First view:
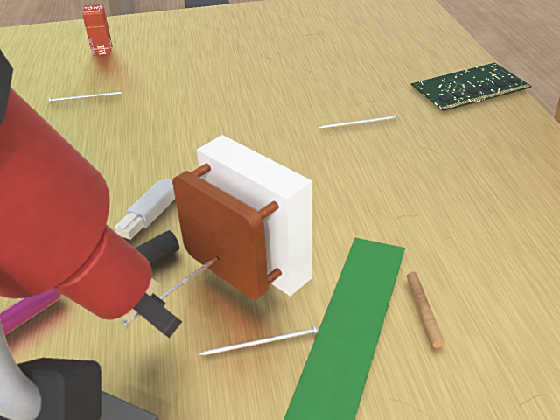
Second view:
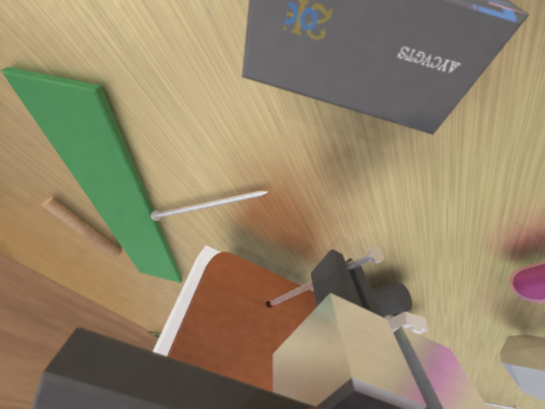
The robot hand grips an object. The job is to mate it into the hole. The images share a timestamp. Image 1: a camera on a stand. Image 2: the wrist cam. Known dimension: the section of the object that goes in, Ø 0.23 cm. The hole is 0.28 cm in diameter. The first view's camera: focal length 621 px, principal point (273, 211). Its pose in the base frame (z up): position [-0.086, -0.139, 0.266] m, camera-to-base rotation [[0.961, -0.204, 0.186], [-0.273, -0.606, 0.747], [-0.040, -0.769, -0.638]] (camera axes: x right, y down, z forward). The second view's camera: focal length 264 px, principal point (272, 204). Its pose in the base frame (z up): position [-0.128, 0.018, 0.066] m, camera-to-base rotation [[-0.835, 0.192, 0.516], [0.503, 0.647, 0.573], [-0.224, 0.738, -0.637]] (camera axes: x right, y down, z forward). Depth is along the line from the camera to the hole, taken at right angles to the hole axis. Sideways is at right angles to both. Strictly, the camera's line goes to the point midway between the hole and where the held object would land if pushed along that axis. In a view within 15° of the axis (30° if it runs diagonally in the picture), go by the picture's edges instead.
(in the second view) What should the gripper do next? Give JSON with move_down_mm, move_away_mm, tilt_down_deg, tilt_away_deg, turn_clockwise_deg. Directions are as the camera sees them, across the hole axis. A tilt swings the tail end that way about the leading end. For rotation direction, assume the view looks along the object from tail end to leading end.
{"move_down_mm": -0.3, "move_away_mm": 0.3, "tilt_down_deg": 0, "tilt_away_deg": 0, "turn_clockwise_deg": 0}
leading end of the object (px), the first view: (215, 259)
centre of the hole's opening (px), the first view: (217, 258)
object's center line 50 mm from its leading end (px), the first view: (144, 310)
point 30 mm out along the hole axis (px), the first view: (176, 287)
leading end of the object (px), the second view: (270, 304)
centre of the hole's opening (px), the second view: (269, 303)
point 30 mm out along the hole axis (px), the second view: (306, 285)
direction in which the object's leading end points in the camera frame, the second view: [-0.46, 0.50, 0.74]
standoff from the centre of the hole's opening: 0.001 m
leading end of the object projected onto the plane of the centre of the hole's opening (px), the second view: (268, 304)
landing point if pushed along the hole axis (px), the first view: (217, 257)
